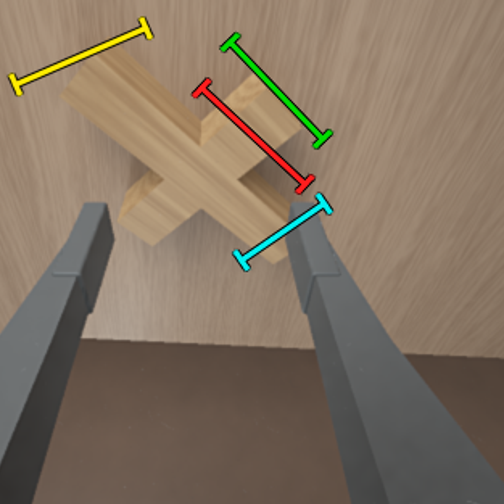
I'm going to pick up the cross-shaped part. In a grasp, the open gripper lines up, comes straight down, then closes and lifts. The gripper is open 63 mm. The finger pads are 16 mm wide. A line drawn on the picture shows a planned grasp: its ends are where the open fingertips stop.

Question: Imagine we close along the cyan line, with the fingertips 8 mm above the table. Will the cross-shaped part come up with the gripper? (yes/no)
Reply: yes
